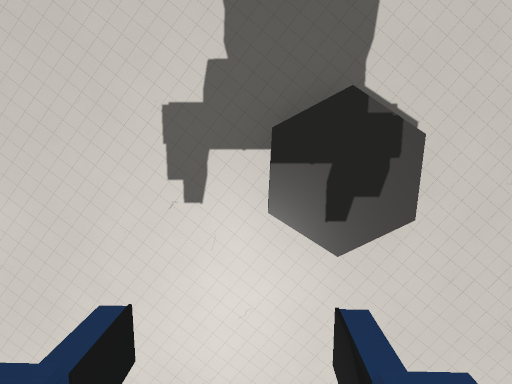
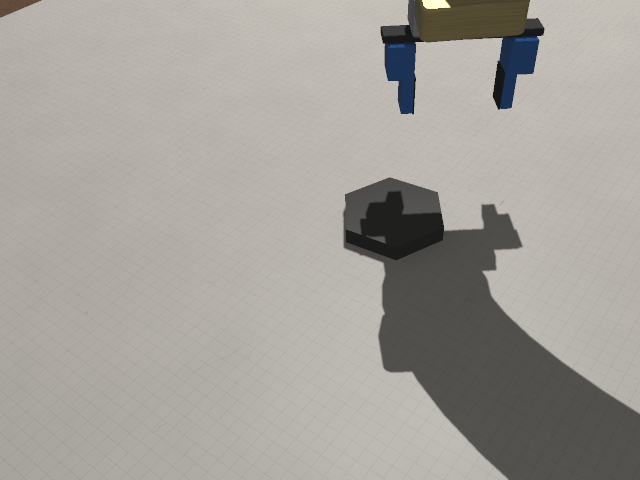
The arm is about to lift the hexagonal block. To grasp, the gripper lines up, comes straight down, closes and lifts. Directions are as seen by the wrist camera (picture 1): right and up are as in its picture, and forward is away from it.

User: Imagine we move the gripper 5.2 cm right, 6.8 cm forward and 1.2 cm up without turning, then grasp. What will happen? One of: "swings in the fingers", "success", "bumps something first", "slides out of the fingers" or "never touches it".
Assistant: slides out of the fingers

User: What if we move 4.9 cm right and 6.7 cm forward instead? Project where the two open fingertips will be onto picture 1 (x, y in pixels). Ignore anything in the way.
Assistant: (273, 277) and (394, 278)

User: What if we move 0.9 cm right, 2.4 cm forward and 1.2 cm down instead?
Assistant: (179, 336) and (341, 339)

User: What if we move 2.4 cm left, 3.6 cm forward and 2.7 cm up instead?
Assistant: (110, 235) and (257, 236)
